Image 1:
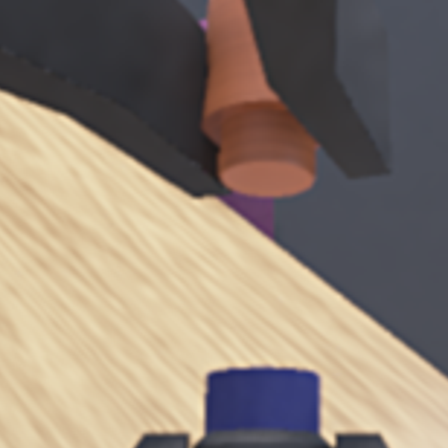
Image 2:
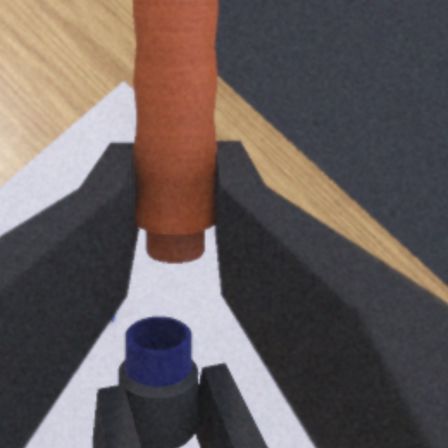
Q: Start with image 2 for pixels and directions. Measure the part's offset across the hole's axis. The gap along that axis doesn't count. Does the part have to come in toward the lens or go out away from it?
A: out
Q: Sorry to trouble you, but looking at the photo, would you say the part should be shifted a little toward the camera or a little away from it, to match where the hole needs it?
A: away
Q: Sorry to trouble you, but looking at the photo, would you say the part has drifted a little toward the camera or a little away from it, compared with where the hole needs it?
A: toward
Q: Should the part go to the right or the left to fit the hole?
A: It should go to the left.
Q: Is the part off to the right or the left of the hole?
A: It's off to the right.
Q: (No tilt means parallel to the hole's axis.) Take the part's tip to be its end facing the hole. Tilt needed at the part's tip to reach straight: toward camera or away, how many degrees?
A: Away, 6°
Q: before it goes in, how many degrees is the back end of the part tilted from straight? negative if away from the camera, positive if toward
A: -6°
